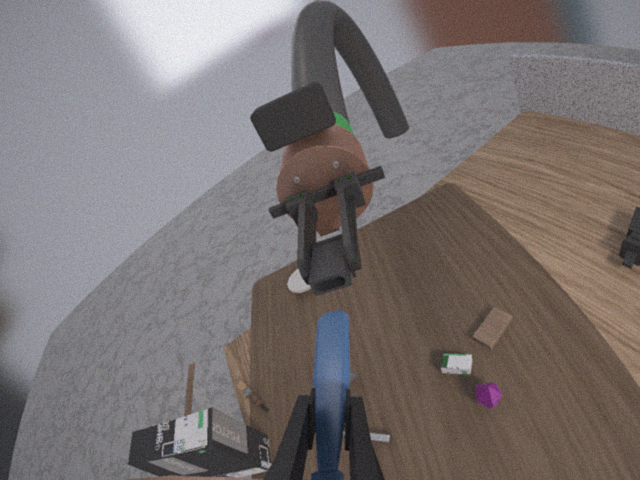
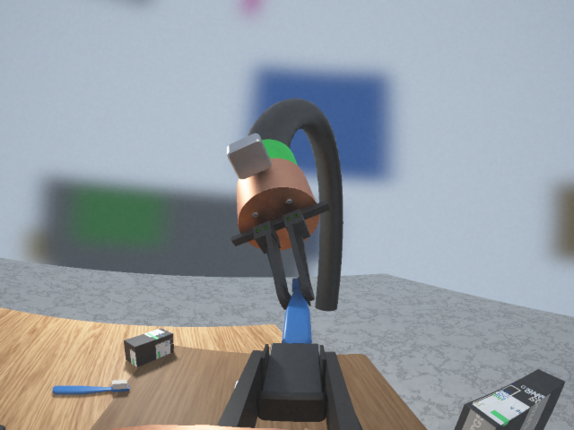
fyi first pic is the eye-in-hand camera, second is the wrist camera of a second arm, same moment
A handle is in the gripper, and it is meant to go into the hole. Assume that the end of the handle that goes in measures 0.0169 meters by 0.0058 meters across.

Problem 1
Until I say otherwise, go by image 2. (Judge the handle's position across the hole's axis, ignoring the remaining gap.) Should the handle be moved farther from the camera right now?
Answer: No

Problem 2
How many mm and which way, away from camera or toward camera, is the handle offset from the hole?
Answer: 7 mm away from the camera.

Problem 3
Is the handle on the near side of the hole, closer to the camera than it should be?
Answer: No

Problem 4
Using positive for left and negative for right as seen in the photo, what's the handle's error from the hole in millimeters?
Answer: -1 mm

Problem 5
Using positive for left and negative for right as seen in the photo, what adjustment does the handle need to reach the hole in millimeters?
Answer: +1 mm
